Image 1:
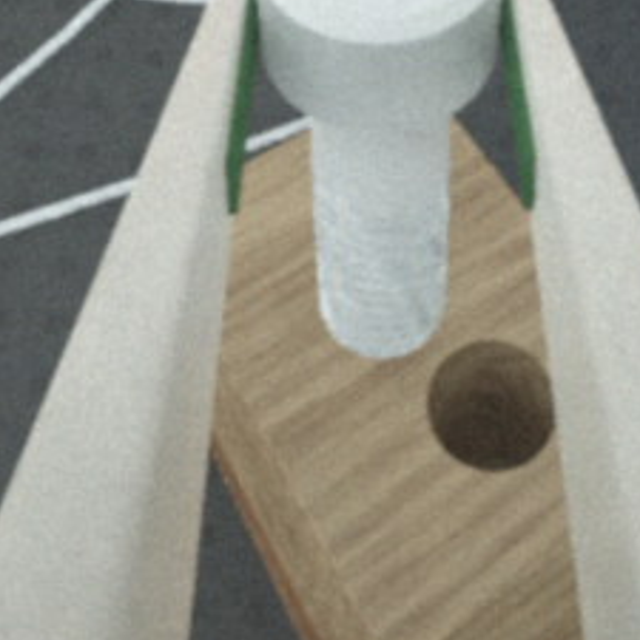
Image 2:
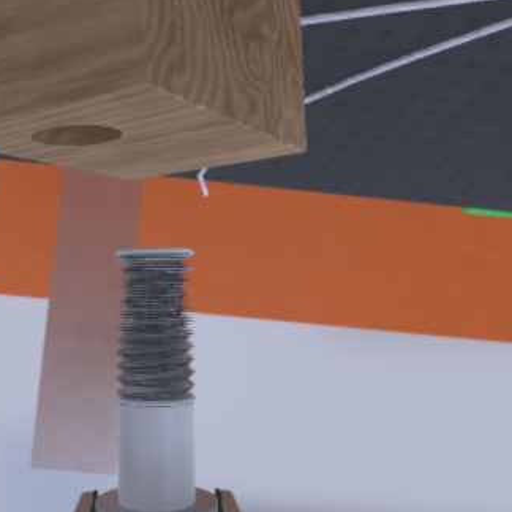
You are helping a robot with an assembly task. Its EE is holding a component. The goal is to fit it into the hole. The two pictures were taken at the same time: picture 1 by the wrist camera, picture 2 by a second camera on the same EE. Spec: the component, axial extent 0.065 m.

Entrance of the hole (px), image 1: (491, 403)
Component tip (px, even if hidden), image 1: (382, 300)
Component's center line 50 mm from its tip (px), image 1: (379, 35)
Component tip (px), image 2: (154, 249)
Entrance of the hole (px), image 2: (77, 136)
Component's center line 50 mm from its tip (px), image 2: (156, 499)
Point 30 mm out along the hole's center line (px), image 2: (87, 294)
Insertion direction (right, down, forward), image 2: [-0.06, -1.00, -0.06]
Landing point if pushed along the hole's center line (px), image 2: (147, 135)
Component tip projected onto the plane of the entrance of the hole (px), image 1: (391, 386)
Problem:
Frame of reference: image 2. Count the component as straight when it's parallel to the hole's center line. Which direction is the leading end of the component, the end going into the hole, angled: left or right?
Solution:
right
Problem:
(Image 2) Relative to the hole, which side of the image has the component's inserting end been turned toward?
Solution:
Right
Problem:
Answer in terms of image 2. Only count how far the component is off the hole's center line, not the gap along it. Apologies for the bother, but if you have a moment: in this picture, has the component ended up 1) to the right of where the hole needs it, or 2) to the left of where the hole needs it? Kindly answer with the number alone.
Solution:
1
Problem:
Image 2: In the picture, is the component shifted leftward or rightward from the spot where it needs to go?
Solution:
It's shifted rightward.
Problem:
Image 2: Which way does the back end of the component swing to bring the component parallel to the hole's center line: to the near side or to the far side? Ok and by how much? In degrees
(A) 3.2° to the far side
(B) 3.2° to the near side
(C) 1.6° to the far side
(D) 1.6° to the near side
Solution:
D
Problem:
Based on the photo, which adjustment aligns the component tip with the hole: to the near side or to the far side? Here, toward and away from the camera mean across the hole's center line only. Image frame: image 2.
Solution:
Near side
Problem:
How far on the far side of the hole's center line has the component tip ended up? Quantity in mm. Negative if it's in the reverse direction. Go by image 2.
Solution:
+2.1
